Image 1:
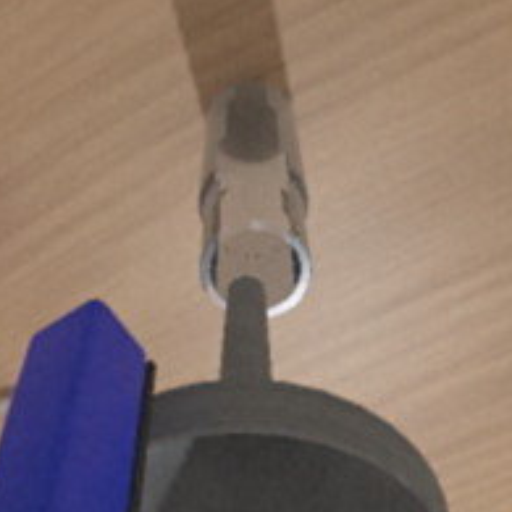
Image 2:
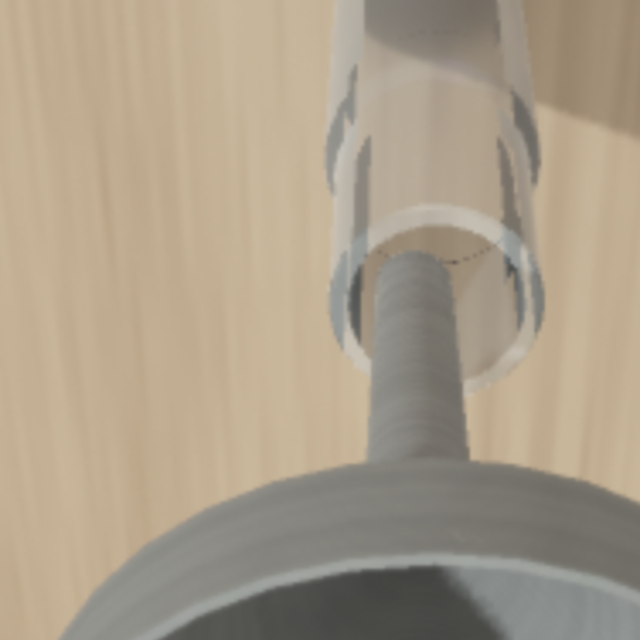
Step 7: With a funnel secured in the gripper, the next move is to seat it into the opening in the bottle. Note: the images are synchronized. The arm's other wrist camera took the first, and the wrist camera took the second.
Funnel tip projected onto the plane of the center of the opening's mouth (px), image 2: x=413, y=276
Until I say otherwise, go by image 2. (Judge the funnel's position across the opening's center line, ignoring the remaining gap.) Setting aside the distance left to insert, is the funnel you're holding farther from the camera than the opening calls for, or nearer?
Nearer
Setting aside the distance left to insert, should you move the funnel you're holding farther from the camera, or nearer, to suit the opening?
Farther
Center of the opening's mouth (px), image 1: x=255, y=271
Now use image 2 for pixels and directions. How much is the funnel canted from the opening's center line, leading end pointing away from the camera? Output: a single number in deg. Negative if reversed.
0
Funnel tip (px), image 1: x=246, y=292
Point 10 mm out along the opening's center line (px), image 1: x=256, y=294
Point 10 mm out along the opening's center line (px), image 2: x=437, y=357
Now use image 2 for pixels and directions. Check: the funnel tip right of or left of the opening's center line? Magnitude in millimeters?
Left, 2.3 mm
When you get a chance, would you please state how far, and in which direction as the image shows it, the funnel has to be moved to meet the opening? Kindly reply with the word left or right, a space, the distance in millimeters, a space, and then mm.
right 2.3 mm
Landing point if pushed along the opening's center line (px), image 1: x=246, y=288
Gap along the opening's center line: 2.0 mm
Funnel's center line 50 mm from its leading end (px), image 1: x=245, y=440
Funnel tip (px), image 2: x=413, y=285
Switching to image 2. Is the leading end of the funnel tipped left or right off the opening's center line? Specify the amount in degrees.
0°
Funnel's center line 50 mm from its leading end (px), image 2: x=420, y=578
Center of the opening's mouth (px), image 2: x=436, y=307
